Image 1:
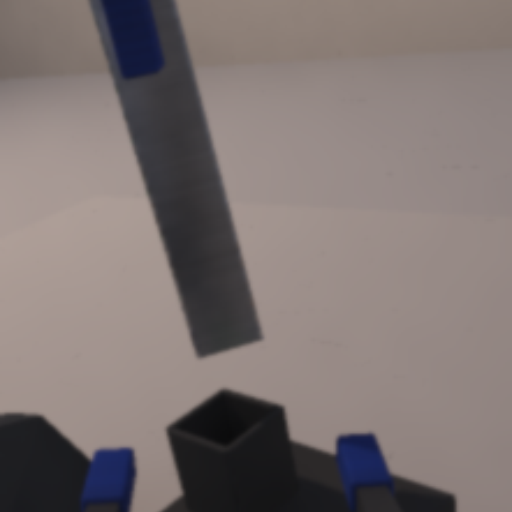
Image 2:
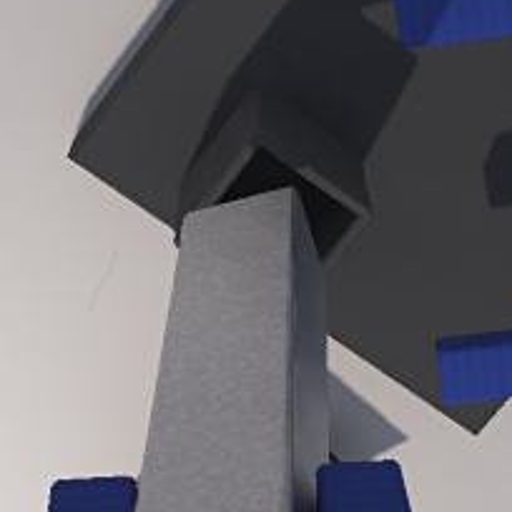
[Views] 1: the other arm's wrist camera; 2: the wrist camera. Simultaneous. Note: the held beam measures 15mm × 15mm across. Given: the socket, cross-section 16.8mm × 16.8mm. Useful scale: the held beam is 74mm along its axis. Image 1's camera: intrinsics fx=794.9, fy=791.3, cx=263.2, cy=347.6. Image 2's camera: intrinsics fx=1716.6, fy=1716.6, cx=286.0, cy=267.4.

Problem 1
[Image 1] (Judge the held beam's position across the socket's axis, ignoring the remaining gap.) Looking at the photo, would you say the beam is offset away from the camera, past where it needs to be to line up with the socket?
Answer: Yes

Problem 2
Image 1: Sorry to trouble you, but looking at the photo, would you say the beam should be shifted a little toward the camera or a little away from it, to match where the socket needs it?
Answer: toward

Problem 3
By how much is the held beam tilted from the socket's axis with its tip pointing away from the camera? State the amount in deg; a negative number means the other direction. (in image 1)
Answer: -3

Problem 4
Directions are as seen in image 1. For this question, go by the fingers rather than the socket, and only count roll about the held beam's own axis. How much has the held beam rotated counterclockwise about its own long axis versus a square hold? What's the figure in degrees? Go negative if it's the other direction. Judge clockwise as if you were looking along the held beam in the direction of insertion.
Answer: 14

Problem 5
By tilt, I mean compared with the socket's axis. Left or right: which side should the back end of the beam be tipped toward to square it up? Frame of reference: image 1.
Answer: Right

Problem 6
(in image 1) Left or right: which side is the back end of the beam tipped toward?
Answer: Left

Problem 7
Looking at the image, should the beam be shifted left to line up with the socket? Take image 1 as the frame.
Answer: Yes

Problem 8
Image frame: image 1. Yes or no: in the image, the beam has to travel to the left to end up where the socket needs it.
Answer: Yes

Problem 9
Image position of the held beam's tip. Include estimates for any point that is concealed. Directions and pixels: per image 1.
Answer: (225, 337)

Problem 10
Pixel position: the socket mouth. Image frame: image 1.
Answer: (224, 417)

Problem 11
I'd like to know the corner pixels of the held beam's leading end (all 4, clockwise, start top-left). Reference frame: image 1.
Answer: (189, 335), (252, 316), (264, 339), (197, 359)

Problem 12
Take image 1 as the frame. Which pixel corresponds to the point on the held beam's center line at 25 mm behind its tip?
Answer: (195, 230)

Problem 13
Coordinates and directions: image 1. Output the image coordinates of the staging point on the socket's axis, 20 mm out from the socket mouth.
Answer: (207, 340)

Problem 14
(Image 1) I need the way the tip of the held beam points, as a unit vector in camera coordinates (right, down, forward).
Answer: [0.23, 0.89, 0.40]

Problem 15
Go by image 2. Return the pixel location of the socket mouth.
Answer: (273, 228)

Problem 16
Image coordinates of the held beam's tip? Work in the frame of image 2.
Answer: (255, 252)

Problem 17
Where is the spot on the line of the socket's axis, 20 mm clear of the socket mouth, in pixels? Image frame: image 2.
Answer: (275, 281)

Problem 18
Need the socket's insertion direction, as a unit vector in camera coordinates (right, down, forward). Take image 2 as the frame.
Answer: [-0.02, -0.36, 0.93]

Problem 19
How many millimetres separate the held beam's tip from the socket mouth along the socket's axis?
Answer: 19 mm

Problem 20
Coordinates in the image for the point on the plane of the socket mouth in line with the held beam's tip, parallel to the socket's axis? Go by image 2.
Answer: (254, 204)

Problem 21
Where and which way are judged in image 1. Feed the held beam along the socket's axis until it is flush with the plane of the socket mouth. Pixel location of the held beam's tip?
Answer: (241, 409)

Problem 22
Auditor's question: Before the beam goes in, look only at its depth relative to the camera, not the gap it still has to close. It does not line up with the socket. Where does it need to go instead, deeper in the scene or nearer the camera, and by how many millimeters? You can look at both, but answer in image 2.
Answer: Deeper in the scene, 4 mm

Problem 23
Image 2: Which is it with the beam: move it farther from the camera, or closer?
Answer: Move it farther from the camera, 4 mm.
